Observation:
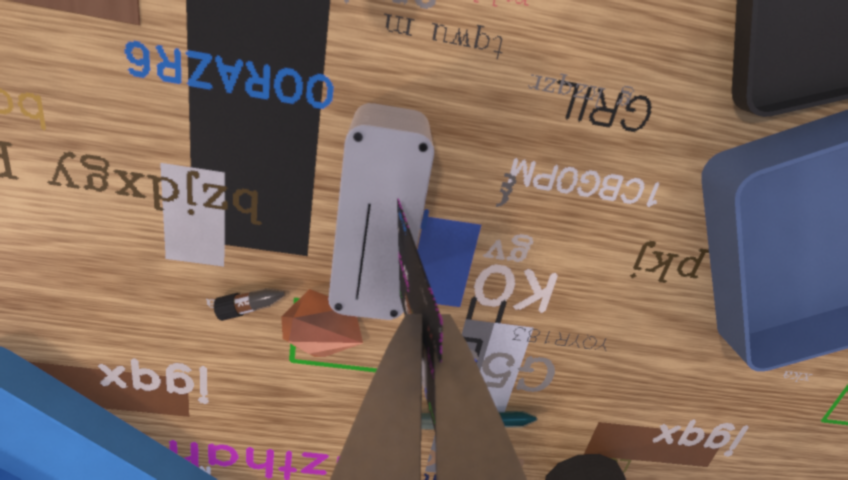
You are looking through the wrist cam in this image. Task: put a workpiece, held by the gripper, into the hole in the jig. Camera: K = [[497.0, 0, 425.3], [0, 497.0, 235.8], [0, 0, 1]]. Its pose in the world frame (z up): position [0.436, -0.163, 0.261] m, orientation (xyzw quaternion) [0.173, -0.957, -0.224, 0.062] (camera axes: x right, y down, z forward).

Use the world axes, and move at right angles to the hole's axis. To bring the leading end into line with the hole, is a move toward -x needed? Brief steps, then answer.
Move to the right ≈ -17.2 mm, along [-0.97, -0.25, 0.00]
Move away from the viewer ≈ 8.7 mm, along [-0.25, 0.97, 0.00]
x: -17.2 × -0.97 + 8.7 × -0.25 = 14.5 mm
Final answer: no
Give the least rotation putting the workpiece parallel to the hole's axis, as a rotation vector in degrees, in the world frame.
[-1, 10, 0]
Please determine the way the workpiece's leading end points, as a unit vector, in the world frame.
[0.17, 0.01, -0.99]
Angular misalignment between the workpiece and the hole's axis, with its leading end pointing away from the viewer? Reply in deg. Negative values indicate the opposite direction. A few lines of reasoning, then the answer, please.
Leading end at [399, 250]
50 mm back along its center line: [419, 316]
If it were straight, that would be at [398, 313]
The difference has a component of 3.4 px away from the viewer
At about 2.16 px/mm, that's 3.4 / 2.16 = 1.6 mm
Its tail end leans asin(1.6 / 50) = 2° that way, so its leading end points toward the viewer
Final answer: -2
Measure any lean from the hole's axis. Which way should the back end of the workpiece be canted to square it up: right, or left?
It should be canted left.
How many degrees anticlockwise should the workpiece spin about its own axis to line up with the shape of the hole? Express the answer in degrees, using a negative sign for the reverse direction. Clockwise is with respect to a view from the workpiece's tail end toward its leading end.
-10
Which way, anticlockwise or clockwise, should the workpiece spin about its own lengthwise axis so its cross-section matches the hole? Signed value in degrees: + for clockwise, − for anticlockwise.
+10
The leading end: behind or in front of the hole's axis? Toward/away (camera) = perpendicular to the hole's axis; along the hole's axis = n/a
in front
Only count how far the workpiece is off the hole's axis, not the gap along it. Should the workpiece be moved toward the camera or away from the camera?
away from the camera
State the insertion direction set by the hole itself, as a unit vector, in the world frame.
[0.00, 0.00, -1.00]
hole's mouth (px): [362, 254]
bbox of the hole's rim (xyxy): [355, 205, 370, 298]
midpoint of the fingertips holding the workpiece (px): [427, 329]
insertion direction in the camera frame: [-0.04, -0.45, 0.89]
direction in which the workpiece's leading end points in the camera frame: [-0.20, -0.49, 0.85]
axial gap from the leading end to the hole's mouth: 9.1 mm
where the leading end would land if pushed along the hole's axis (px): [399, 241]
